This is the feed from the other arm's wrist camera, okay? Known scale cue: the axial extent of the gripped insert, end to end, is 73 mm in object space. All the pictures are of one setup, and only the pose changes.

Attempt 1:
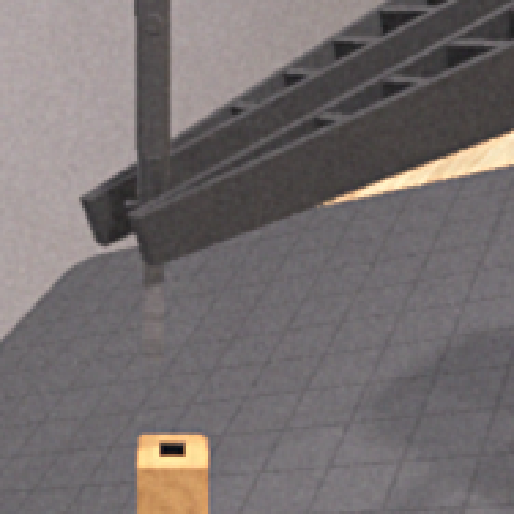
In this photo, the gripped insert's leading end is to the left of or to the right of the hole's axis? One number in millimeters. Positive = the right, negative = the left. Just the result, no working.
-2.3

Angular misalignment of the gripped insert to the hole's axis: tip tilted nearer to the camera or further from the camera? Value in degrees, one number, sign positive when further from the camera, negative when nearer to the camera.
0

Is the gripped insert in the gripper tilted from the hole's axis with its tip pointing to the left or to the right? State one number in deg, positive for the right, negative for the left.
0

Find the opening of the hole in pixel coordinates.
(172, 448)

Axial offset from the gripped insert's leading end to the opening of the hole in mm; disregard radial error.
11.9 mm

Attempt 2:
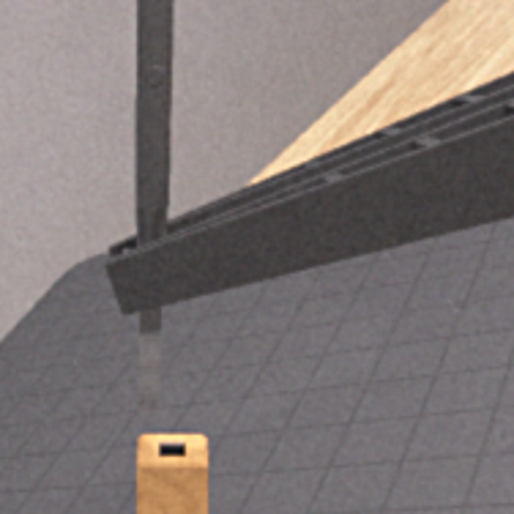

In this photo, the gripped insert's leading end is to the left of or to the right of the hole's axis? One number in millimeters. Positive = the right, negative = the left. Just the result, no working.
-3.0

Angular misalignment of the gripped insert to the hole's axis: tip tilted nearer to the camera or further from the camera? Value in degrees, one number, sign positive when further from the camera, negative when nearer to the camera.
-2

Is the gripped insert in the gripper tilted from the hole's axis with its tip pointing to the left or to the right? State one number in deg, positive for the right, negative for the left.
-1

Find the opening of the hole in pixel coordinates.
(172, 448)

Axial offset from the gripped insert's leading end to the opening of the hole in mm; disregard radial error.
6.8 mm
